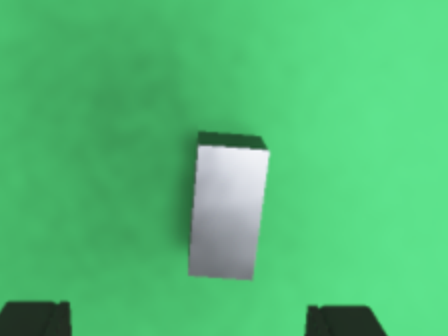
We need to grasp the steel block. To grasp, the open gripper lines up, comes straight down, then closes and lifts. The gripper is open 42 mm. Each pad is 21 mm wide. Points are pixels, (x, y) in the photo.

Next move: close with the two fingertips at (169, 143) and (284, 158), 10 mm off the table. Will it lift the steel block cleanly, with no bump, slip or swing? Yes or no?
Yes
